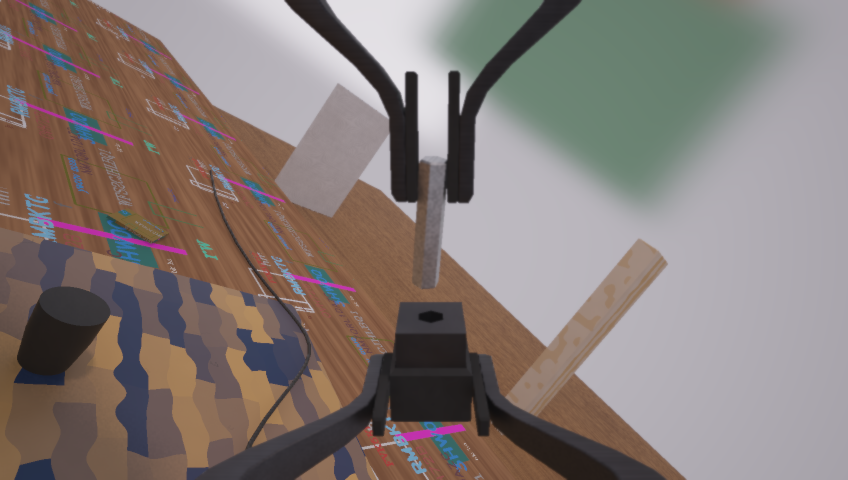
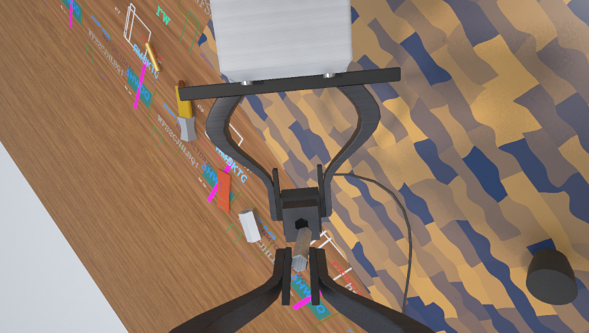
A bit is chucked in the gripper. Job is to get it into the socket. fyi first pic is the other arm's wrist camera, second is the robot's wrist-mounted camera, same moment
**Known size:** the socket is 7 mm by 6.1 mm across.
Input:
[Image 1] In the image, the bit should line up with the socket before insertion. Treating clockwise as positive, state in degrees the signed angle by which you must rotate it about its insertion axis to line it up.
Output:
-15°
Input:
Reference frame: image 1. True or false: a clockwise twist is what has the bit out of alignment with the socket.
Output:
True
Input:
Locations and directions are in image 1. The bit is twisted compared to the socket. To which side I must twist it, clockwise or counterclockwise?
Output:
Counterclockwise
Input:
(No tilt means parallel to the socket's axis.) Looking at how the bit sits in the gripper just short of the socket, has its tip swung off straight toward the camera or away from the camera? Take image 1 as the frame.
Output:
Its tip has swung 8° away from the camera.
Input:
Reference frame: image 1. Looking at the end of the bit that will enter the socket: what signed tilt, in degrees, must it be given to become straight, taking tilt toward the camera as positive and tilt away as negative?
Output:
8°
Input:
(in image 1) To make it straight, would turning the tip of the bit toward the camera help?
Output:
Yes
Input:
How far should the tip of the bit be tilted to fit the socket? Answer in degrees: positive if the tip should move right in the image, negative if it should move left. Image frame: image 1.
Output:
+4°
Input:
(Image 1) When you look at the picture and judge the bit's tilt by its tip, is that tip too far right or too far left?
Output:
The tip is too far left.
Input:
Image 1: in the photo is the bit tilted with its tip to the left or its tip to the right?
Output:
left
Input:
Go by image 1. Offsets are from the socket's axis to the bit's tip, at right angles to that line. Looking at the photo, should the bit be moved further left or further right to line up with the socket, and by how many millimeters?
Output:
Further right, 1 mm
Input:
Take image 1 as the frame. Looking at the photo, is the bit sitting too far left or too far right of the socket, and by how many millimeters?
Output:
Too far left, 1 mm
